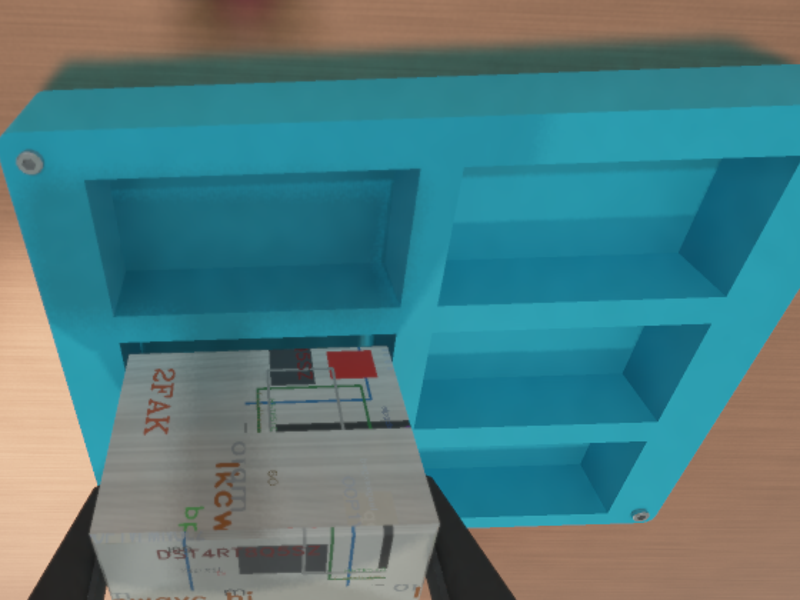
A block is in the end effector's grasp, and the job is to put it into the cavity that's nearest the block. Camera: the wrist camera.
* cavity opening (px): (259, 389)
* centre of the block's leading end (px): (259, 391)
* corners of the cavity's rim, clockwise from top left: (119, 342), (396, 333), (382, 430), (139, 438)
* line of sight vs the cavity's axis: 52°
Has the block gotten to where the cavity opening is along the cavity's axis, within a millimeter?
yes
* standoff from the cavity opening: 0.5 mm
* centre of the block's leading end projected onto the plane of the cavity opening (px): (259, 389)
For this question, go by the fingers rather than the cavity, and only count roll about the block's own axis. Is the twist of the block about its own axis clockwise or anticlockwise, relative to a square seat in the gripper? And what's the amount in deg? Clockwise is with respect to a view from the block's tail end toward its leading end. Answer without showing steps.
0°
